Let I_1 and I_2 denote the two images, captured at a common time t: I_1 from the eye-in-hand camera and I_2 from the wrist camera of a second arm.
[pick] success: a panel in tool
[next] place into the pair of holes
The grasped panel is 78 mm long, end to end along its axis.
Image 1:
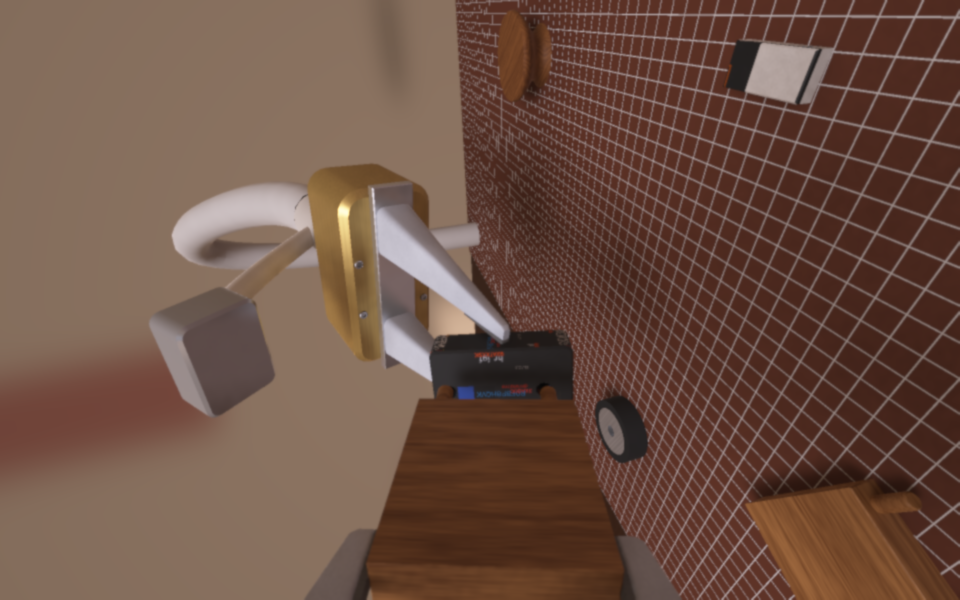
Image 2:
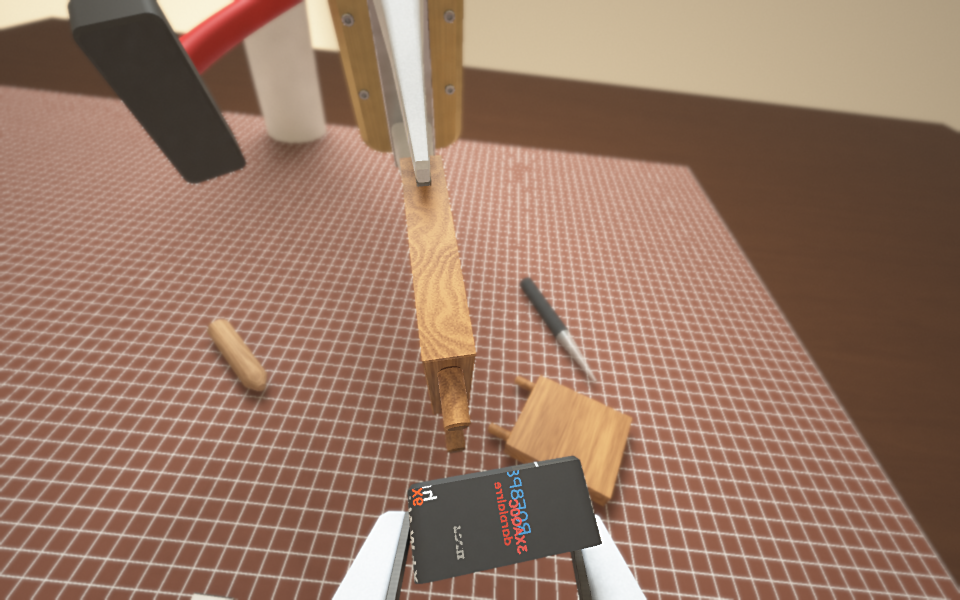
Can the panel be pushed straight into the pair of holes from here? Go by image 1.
No. Roll the panel 3.0 degrees counterclockwise, as seen from its tail end. Move the panel 0.66 cm farther from the camera. Then push it straight in.
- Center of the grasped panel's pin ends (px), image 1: [496, 391]
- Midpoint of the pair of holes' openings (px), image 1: [496, 391]
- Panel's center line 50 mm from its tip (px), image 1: [494, 490]
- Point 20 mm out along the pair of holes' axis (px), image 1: [495, 420]
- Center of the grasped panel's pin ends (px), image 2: [457, 441]
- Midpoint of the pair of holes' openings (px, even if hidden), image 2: [487, 478]
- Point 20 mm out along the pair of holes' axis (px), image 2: [475, 402]
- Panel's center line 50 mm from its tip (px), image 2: [435, 283]
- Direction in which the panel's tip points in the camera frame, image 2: [0.17, 0.88, -0.45]
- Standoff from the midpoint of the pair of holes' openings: 1.02 cm
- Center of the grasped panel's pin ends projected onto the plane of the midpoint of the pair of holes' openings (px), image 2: [462, 482]
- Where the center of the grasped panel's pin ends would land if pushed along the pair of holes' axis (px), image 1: [496, 377]
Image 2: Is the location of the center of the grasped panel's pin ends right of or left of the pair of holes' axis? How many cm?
Left, 0.66 cm
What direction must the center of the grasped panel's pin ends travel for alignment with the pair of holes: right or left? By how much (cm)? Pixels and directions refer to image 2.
Right, 0.66 cm
